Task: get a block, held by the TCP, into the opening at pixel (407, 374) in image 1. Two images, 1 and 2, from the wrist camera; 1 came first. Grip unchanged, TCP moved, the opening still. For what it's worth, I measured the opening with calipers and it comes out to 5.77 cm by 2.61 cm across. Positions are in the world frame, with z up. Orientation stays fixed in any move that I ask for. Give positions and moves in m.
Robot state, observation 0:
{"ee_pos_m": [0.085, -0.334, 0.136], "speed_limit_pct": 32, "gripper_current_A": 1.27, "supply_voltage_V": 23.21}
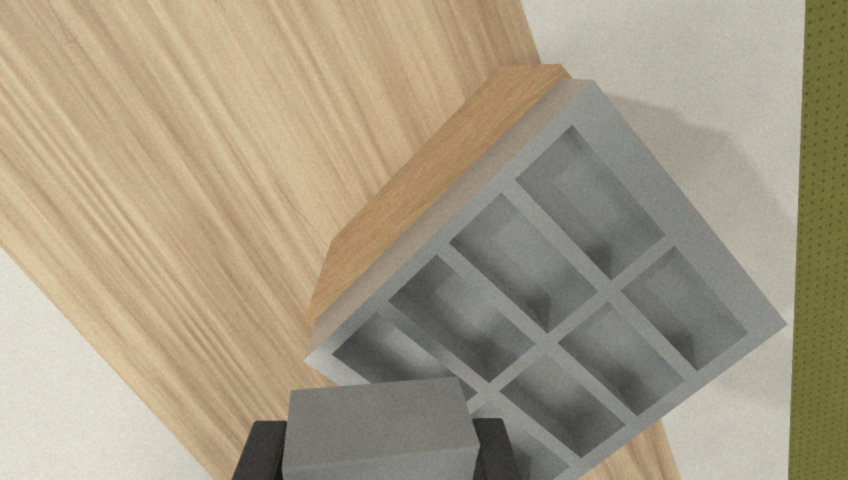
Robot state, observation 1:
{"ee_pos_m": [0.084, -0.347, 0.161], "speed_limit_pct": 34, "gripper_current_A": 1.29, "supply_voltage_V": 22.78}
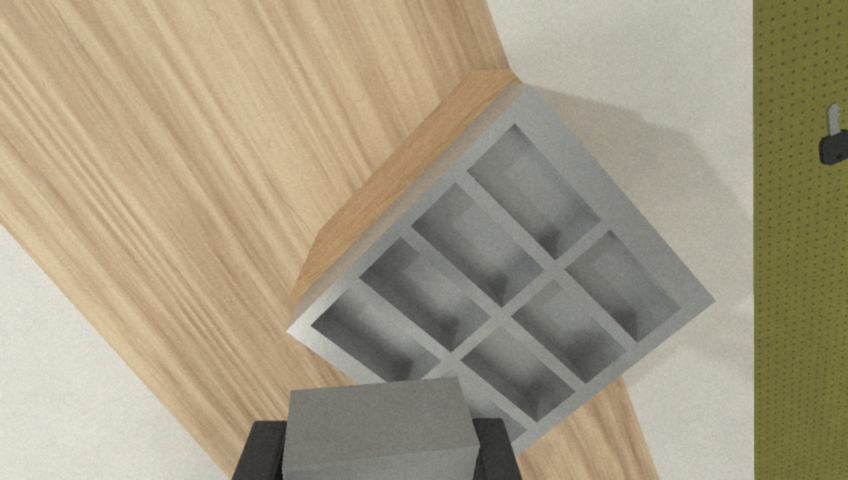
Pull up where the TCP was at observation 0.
[0.085, -0.334, 0.136]

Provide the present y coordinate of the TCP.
-0.347
